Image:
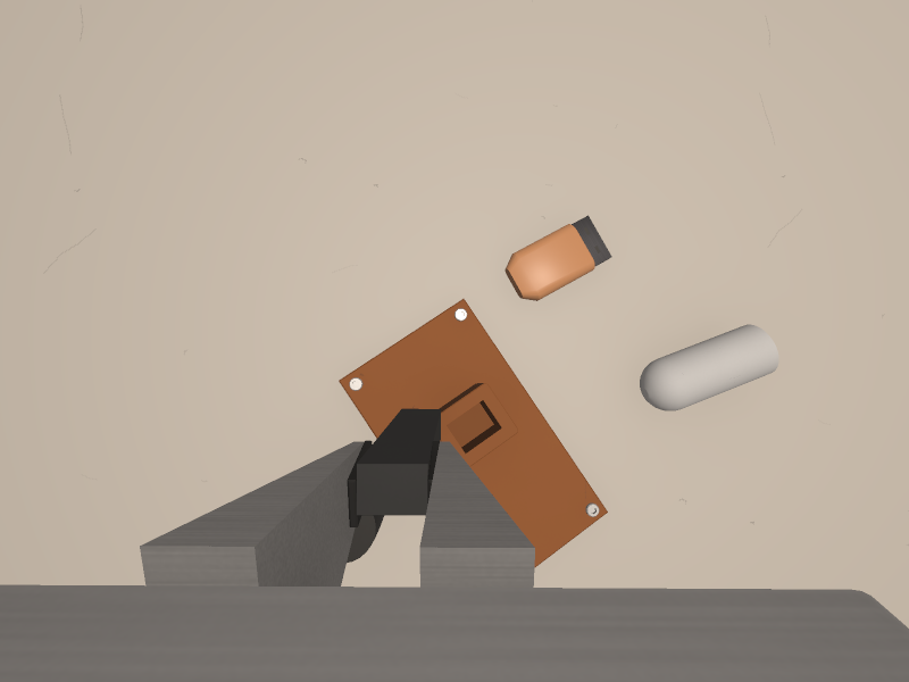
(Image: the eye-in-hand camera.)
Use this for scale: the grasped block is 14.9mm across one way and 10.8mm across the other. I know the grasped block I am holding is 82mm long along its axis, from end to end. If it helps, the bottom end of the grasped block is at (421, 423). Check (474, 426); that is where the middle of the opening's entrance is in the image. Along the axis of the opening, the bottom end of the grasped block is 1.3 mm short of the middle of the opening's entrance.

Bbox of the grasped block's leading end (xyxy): [401, 408, 441, 437]
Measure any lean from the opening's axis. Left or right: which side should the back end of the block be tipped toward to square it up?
Right
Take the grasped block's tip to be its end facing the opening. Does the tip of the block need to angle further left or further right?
Further left
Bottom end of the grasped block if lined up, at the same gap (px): (474, 427)
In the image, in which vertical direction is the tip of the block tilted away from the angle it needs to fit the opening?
Up
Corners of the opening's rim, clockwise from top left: (446, 425), (483, 399), (502, 428), (465, 453)
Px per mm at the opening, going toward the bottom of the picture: 2.6
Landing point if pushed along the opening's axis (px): (421, 422)
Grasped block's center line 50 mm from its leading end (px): (407, 454)
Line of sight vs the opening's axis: 9 deg
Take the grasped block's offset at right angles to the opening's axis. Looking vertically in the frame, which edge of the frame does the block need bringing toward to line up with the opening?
The bottom edge
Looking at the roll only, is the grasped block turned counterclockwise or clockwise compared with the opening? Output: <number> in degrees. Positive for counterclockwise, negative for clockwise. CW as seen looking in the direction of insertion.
-34
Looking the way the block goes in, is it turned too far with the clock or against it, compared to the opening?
With it
